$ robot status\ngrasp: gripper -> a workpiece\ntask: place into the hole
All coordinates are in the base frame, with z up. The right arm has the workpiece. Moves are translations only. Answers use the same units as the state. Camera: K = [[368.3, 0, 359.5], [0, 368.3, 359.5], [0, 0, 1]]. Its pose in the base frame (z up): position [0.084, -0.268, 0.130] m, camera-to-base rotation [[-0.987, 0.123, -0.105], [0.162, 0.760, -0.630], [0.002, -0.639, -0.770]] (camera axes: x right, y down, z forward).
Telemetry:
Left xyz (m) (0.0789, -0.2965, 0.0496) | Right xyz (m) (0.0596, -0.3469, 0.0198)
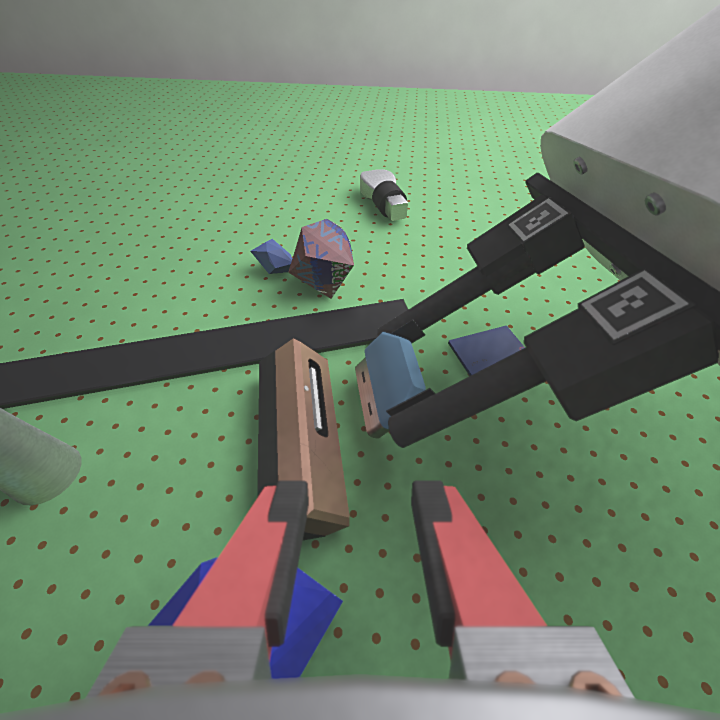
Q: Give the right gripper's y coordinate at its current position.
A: -0.3469 m

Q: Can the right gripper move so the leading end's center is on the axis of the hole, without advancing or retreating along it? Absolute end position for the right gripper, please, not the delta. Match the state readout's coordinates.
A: (0.0705, -0.3463, 0.0343)
